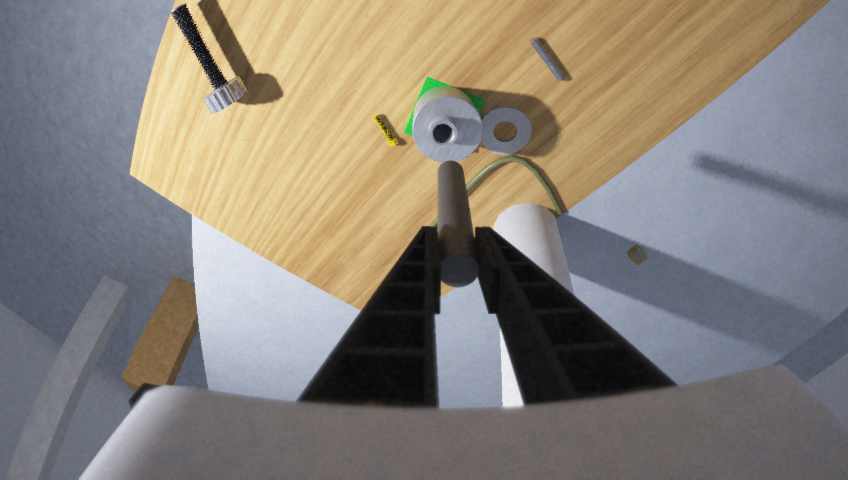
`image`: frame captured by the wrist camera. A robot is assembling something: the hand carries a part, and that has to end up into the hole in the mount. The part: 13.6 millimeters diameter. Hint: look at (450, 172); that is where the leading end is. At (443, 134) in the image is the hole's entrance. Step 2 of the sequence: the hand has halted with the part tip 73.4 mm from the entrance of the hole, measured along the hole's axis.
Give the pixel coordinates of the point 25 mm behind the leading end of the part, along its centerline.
(452, 193)
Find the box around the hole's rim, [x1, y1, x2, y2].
[432, 124, 453, 143]
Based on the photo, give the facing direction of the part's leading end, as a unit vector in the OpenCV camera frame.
[0.03, -0.53, 0.85]
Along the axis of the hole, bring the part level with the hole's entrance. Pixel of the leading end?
(443, 132)
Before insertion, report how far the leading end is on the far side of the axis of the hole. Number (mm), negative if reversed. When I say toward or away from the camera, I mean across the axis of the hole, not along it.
-0.8
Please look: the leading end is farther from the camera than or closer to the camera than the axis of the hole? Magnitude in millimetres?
0.8 mm closer
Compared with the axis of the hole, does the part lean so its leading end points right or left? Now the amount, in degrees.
2° right
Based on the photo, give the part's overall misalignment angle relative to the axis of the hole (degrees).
2
